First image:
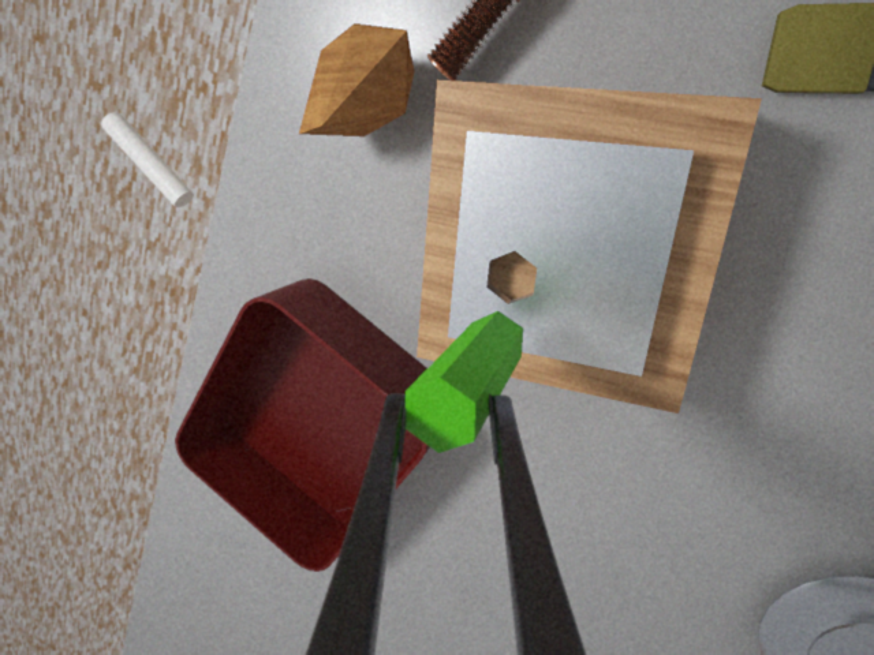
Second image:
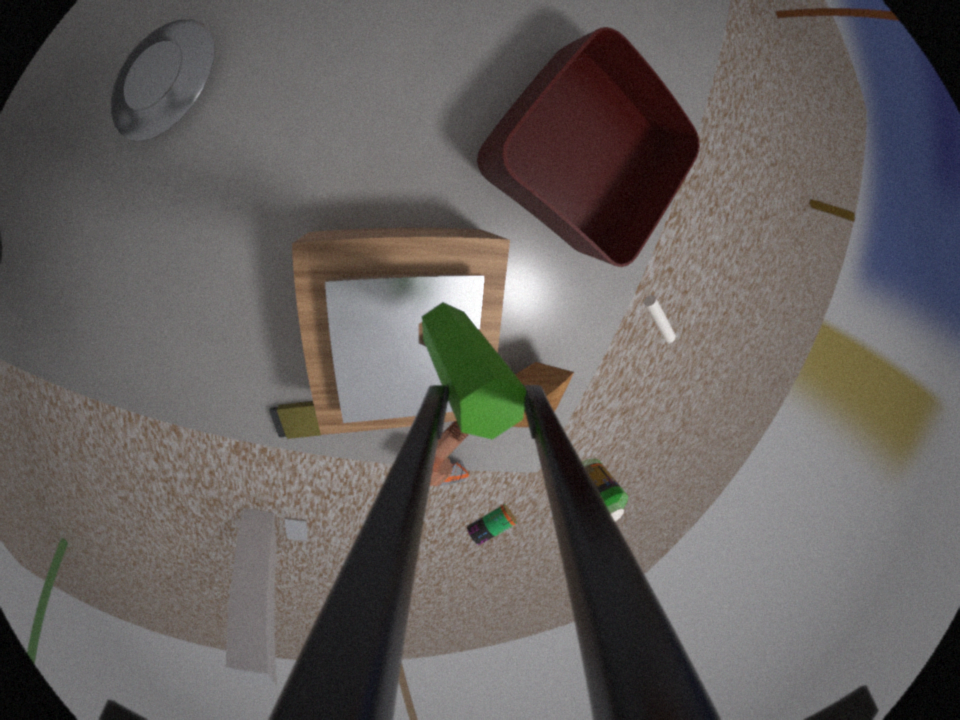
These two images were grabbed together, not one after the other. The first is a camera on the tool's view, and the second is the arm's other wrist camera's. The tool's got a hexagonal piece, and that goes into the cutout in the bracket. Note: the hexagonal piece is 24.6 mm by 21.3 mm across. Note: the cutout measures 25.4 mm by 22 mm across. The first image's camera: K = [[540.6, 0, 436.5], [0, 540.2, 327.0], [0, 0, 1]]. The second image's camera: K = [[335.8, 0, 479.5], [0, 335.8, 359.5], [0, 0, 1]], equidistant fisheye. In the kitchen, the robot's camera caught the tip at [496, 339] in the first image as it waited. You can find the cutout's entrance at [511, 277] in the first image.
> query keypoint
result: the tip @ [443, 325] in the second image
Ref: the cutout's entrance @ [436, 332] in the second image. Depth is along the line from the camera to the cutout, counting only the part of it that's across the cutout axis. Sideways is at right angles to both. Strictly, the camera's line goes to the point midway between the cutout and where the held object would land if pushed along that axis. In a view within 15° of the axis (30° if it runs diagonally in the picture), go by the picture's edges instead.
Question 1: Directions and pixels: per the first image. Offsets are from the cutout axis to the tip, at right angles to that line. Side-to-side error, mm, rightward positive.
1.8 mm
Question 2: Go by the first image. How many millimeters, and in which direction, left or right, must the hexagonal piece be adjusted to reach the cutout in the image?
1.8 mm, left
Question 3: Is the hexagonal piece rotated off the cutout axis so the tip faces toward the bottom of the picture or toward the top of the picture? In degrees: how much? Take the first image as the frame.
0°
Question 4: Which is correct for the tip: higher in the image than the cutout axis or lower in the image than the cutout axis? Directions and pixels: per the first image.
Lower
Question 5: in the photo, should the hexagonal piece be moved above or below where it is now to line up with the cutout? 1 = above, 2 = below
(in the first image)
1
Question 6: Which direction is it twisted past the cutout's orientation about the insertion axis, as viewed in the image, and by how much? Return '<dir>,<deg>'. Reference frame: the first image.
counterclockwise,4
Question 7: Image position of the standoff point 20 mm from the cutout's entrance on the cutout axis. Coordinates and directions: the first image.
[501, 288]
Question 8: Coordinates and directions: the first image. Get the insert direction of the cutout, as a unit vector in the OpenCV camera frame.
[0.33, -0.30, 0.90]
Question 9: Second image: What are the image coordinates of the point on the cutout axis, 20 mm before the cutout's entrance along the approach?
[443, 346]
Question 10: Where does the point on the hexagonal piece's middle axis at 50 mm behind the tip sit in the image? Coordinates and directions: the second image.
[473, 376]
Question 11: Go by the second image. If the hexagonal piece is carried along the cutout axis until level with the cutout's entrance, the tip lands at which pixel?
[431, 304]
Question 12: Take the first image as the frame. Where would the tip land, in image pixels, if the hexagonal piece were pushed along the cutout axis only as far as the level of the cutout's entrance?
[513, 316]
